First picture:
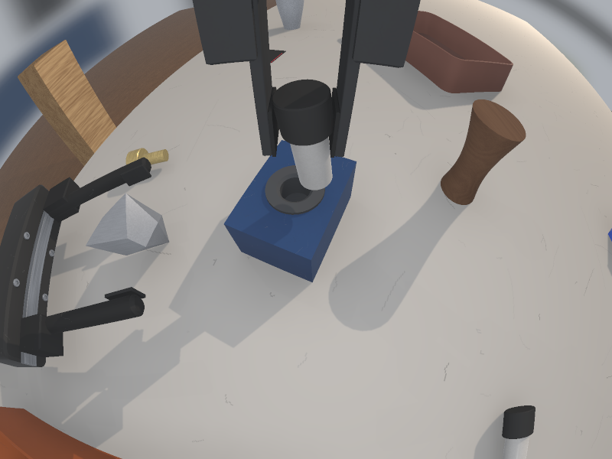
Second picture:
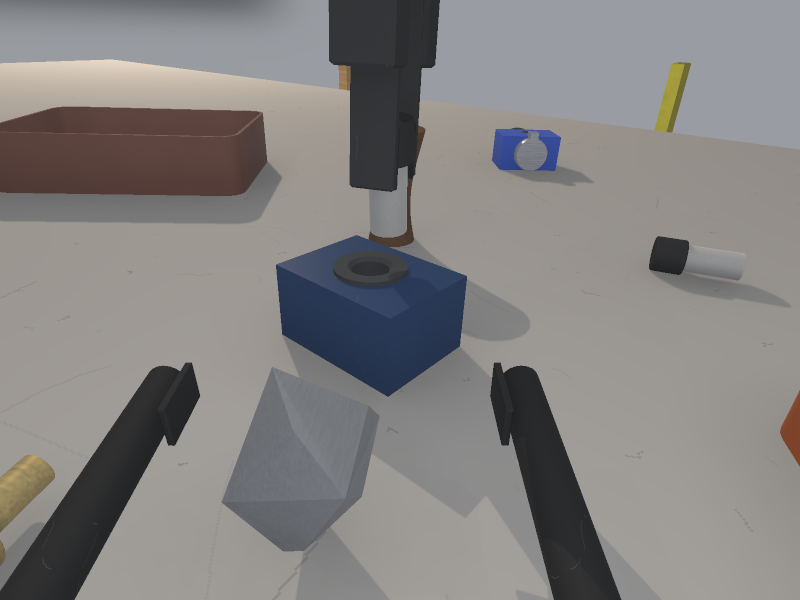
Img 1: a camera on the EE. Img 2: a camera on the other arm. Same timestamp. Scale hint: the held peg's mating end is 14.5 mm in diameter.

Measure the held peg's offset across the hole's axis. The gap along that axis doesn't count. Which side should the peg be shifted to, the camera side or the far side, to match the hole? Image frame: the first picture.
The far side, 4.3 mm.

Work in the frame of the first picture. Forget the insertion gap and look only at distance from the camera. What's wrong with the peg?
Too close to the camera.

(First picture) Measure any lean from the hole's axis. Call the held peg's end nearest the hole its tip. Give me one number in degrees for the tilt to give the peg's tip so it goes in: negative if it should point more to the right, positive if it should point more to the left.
+6°

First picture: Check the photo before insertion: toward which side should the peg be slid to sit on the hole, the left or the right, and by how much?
The left, 9.9 mm

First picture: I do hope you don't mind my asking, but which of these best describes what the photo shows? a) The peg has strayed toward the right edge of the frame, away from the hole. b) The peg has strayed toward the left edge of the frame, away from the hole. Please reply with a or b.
a
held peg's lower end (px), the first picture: (315, 176)
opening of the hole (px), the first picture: (294, 187)
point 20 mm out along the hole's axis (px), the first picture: (291, 158)
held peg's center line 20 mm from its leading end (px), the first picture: (309, 143)
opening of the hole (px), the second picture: (370, 265)
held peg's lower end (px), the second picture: (388, 229)
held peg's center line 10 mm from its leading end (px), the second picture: (388, 205)
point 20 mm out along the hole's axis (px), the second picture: (370, 216)
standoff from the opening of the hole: 12.0 mm
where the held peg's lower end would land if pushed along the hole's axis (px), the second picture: (387, 257)
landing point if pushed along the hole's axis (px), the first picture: (316, 193)

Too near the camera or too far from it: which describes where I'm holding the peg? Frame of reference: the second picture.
Too far from it.

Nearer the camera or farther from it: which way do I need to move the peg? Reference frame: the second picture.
Nearer the camera.
